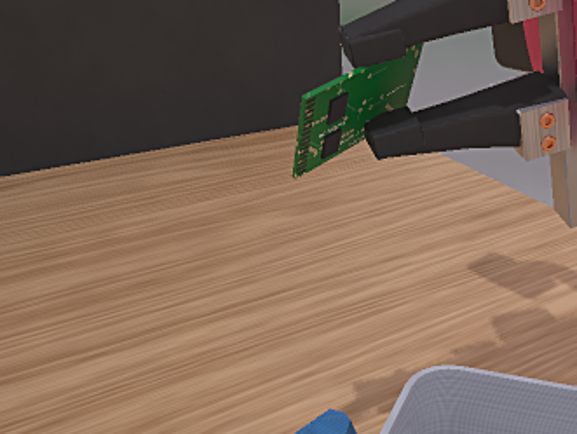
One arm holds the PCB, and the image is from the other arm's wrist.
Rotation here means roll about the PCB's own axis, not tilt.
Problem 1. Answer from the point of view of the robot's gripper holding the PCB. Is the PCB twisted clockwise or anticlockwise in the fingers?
Anticlockwise
